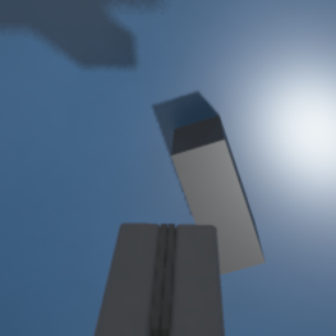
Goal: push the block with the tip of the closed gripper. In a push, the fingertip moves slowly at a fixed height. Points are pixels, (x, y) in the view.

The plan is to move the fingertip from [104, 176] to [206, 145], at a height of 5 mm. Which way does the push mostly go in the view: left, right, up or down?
right

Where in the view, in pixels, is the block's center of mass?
[217, 192]

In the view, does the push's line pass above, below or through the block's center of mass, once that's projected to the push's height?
Above it

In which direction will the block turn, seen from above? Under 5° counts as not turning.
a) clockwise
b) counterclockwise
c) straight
a
